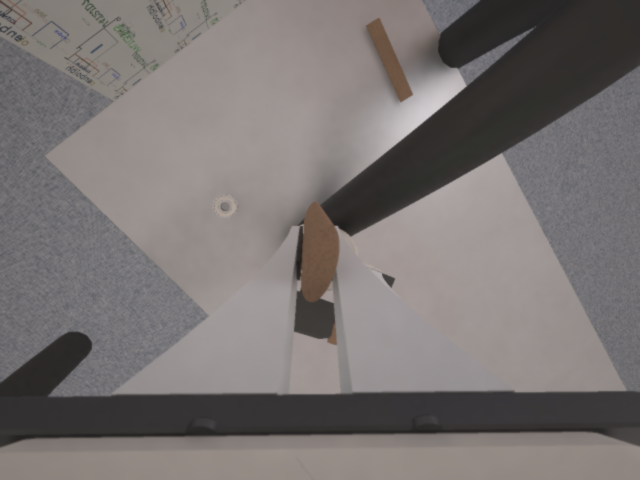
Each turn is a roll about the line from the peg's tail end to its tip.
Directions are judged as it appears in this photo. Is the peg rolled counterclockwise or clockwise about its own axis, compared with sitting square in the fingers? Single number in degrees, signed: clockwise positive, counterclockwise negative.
14
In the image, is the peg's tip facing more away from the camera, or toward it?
away
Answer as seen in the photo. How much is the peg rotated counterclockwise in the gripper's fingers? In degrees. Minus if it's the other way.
-14
